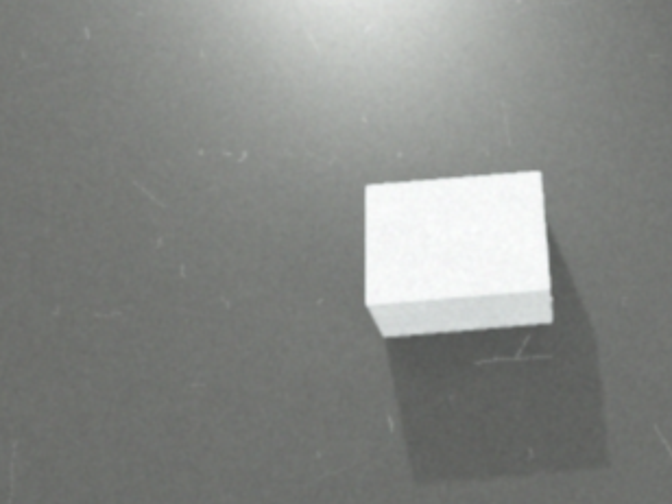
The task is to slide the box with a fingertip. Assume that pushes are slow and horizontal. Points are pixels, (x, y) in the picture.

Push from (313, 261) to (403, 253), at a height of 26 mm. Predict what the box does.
It slides along with almost no turn.

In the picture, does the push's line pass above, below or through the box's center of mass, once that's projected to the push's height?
Through it

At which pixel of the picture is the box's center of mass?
(460, 255)
